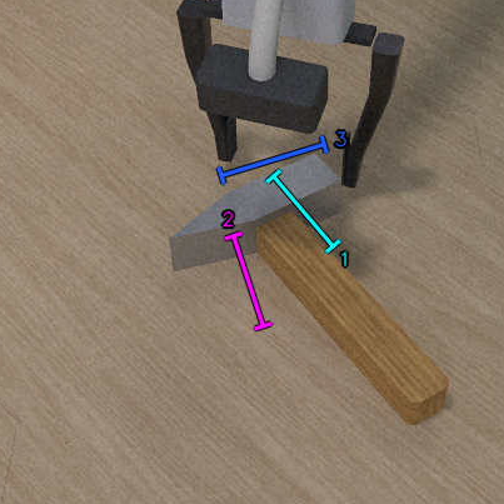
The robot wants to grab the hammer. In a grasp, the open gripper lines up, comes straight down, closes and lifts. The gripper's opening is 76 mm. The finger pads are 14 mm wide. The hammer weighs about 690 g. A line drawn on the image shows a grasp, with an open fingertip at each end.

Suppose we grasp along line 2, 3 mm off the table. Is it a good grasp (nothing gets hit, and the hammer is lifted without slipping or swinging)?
No.
